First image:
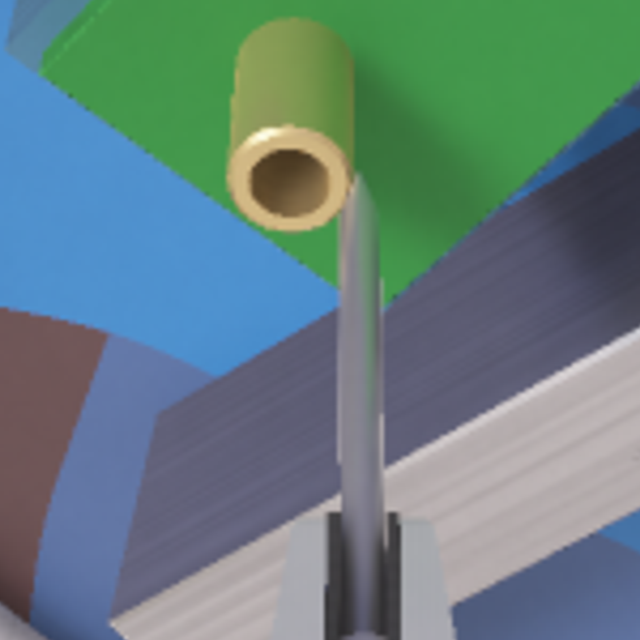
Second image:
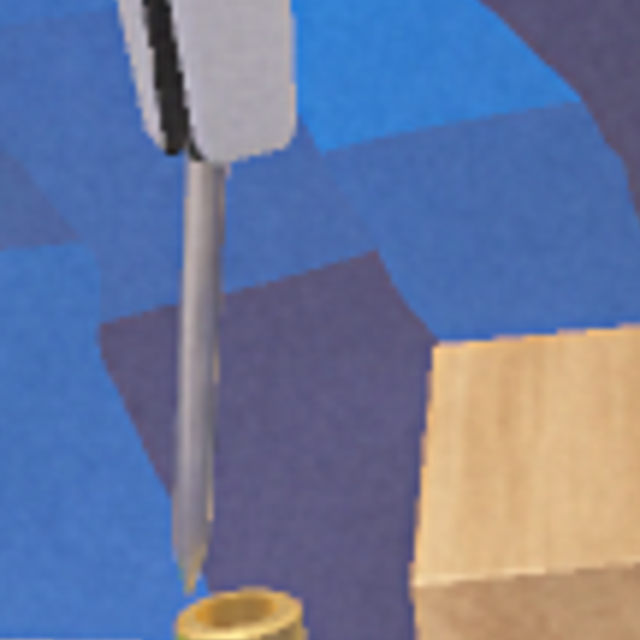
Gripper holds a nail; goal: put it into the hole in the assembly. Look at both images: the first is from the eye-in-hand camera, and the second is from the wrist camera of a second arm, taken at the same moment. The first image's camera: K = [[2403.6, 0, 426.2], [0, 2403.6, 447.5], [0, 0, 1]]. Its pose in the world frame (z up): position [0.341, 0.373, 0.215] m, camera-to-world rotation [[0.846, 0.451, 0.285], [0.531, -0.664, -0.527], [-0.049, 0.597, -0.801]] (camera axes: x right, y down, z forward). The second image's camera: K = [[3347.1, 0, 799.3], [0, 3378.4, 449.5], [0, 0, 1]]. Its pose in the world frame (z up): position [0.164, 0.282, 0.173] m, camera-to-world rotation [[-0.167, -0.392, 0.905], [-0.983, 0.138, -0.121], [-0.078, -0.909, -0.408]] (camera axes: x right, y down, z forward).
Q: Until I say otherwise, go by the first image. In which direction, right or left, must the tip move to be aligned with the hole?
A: left
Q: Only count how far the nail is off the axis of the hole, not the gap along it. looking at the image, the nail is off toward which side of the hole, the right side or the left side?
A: the right side
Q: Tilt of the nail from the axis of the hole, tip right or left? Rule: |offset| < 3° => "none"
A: none
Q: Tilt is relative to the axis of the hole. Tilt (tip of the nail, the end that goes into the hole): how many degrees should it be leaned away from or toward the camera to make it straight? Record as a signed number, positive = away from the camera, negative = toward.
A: 12°
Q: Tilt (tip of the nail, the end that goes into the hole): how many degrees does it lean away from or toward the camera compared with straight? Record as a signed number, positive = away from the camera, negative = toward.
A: -12°
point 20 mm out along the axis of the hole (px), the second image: [197, 328]
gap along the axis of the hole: 0.2 mm
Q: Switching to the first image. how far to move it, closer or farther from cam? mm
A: farther, 1.1 mm
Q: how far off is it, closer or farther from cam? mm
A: closer, 1.1 mm
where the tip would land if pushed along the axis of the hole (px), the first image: [359, 172]
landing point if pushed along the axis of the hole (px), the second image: [189, 598]
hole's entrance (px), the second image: [236, 611]
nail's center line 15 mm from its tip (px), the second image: [197, 380]
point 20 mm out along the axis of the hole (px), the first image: [281, 364]
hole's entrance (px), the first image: [289, 183]
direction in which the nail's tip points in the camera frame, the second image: [-0.08, 0.98, 0.19]
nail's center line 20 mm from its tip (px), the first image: [361, 401]
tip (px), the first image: [359, 174]
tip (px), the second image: [188, 596]
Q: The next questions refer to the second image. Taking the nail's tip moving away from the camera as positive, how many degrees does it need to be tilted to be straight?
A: 6°
